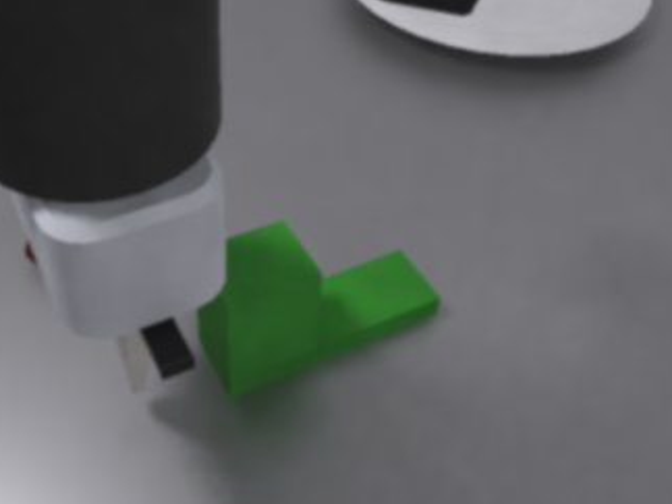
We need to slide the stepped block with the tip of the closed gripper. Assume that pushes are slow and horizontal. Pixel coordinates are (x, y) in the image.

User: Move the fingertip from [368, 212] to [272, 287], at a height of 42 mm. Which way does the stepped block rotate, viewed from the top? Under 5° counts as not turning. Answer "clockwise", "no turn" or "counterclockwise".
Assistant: no turn

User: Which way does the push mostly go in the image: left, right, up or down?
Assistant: left
